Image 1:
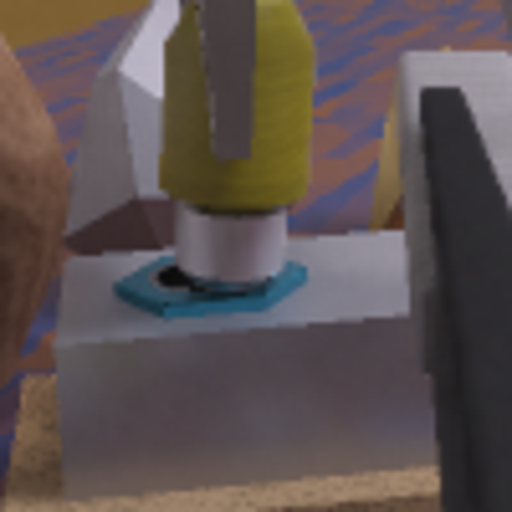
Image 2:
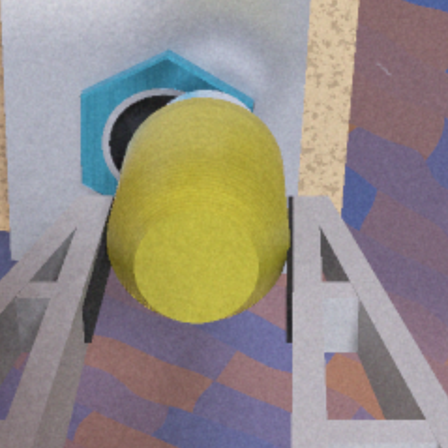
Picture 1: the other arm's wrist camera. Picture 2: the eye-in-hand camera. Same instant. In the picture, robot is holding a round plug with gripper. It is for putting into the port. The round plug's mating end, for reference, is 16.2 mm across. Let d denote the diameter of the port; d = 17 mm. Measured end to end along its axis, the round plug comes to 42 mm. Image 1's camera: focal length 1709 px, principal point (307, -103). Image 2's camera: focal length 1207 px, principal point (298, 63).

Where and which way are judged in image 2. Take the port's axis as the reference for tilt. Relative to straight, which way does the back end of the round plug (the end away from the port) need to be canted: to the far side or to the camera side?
Far side
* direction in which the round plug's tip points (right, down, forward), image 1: [-0.05, 0.99, 0.10]
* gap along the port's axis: 0.8 mm
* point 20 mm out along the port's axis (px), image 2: (150, 214)
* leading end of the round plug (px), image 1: (229, 279)
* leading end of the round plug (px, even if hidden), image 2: (206, 136)
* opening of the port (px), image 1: (211, 274)
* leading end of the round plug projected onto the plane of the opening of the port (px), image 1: (229, 284)
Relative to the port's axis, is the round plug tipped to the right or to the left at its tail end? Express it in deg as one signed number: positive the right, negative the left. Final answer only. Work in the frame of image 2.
1.3
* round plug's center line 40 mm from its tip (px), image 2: (197, 258)
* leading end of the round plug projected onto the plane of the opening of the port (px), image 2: (207, 134)
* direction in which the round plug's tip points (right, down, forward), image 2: [-0.04, -0.30, 0.95]
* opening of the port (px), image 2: (165, 146)
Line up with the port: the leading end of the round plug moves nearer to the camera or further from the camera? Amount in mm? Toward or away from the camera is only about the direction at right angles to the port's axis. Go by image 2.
further, 3.2 mm
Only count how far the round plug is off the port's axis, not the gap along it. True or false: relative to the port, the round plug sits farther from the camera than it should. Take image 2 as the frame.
False
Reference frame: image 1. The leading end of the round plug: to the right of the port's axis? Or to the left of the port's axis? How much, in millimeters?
right, 2.6 mm
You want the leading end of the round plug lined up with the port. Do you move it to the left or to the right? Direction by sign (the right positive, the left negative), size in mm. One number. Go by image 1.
-2.6
